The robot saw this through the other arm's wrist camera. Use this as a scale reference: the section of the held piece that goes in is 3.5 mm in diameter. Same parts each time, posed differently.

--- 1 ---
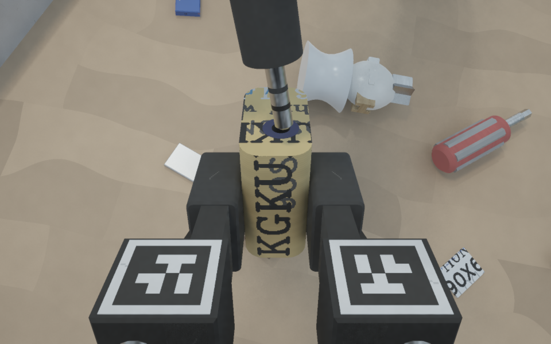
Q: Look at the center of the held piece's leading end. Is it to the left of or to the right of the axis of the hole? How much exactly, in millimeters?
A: Right, 0.7 mm
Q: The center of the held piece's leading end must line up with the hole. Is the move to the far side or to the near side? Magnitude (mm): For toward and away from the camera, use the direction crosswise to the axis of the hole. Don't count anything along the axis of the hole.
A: Far side, 5.8 mm
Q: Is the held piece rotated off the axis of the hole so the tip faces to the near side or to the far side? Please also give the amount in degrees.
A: Near side, 2°
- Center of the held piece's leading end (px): (284, 126)
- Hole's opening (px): (280, 128)
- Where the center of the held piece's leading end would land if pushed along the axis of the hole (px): (284, 144)

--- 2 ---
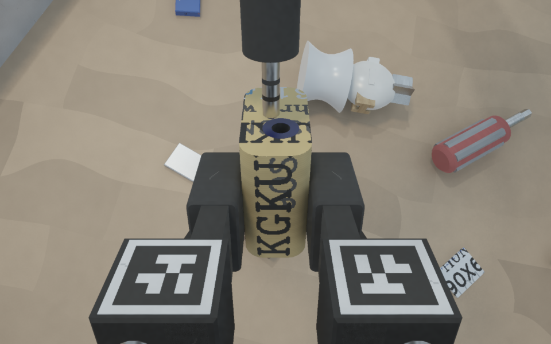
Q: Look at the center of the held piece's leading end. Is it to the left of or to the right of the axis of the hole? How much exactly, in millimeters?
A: Left, 2.0 mm
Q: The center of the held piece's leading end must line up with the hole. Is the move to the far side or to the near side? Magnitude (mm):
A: Near side, 1.1 mm
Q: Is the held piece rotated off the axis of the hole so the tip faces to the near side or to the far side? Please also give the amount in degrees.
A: 0°
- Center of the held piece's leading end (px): (271, 115)
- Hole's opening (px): (280, 128)
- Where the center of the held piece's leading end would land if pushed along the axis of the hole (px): (271, 125)

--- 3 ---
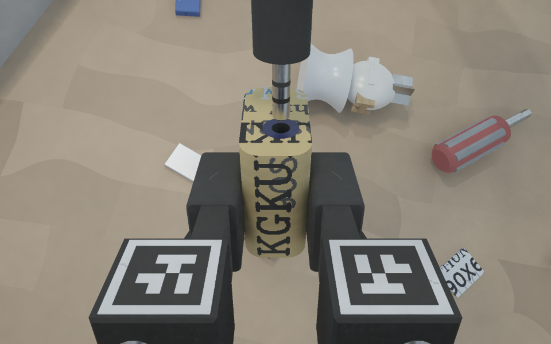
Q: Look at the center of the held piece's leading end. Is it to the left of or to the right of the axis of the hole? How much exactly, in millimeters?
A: 0.0 mm
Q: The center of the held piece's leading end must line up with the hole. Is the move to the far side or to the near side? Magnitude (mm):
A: 0.0 mm
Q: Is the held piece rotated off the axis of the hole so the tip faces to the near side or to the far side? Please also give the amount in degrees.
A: 0°
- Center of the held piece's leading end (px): (280, 117)
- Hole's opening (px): (280, 128)
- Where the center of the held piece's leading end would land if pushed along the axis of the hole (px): (280, 128)

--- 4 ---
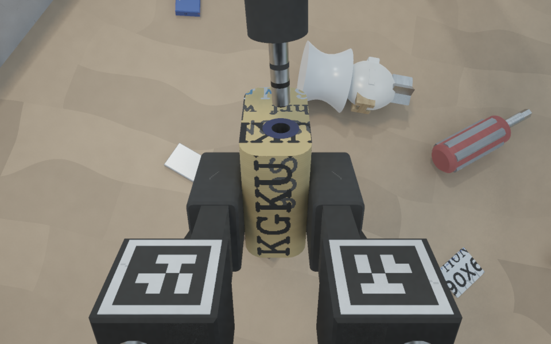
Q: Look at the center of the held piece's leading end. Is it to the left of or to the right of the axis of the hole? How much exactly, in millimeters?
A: Right, 0.1 mm
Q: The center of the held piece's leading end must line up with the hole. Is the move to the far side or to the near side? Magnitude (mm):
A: Far side, 2.6 mm
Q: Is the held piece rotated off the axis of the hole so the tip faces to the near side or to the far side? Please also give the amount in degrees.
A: Near side, 2°
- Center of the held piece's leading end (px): (281, 104)
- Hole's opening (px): (280, 128)
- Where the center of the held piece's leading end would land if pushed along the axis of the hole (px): (281, 135)

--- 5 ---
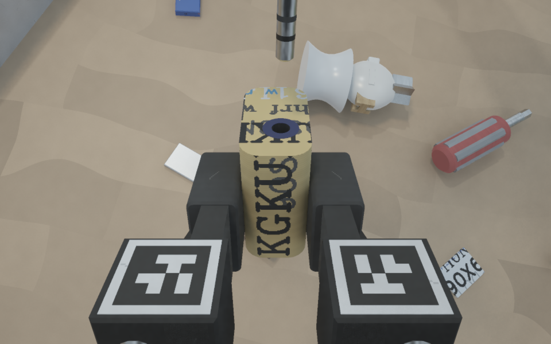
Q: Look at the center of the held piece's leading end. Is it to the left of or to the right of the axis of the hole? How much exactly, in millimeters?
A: Right, 0.6 mm
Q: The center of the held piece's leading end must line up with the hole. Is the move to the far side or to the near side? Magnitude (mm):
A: Near side, 2.2 mm
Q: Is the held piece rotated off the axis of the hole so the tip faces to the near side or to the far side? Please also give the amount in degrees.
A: Far side, 2°
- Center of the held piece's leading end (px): (284, 58)
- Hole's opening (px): (280, 128)
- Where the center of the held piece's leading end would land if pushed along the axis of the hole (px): (283, 122)

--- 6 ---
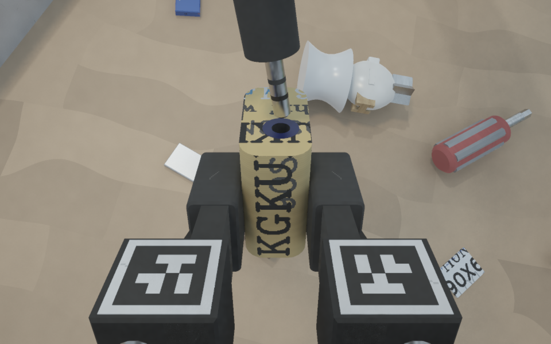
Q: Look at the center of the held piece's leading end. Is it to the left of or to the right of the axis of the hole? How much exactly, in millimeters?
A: Right, 0.3 mm
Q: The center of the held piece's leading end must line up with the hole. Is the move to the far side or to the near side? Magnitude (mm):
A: Near side, 1.3 mm
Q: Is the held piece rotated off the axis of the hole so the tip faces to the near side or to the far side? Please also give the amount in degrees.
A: Near side, 1°
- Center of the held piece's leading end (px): (282, 115)
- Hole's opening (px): (280, 128)
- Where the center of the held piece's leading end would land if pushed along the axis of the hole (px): (282, 124)

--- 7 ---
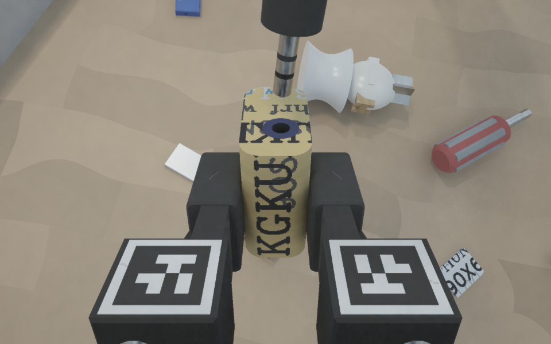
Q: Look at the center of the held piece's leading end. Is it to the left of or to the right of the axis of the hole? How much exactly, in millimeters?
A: Right, 0.1 mm
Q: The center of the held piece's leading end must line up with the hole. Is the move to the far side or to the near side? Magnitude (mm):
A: Far side, 1.7 mm
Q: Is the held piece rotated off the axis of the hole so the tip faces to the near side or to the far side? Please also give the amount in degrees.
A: Far side, 3°
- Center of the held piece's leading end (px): (281, 94)
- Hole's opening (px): (280, 128)
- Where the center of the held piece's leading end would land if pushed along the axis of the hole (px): (281, 132)

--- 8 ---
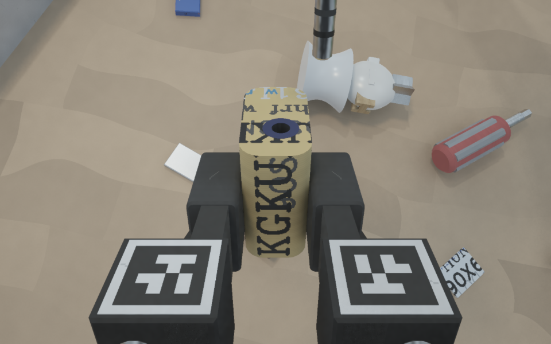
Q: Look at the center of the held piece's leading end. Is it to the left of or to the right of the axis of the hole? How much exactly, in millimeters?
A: Right, 7.2 mm
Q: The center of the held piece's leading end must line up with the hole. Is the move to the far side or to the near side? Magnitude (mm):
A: Far side, 3.3 mm
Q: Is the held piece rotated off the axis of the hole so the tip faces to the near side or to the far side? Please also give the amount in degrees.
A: 0°
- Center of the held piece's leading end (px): (322, 57)
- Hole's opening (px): (280, 128)
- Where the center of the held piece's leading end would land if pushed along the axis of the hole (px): (316, 138)
